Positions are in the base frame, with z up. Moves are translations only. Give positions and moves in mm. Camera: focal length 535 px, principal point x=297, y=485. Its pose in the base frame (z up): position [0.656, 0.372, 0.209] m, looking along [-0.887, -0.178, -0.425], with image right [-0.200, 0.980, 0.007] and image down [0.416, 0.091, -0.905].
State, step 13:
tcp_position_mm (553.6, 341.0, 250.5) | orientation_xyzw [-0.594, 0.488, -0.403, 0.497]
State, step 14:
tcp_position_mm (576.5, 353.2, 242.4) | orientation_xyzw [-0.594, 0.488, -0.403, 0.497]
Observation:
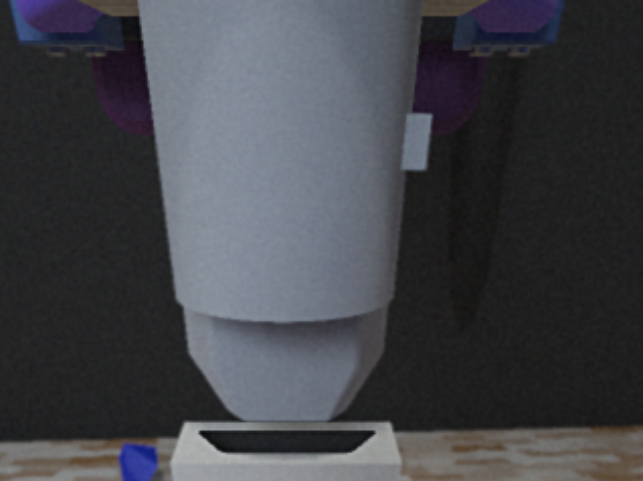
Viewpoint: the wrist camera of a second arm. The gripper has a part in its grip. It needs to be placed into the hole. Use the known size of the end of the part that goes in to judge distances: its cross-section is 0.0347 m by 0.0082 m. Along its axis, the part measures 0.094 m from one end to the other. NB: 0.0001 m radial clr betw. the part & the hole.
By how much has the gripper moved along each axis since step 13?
(22.9, 12.2, -8.1)

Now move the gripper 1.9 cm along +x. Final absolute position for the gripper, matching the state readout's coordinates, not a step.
(595.5, 353.2, 242.4)
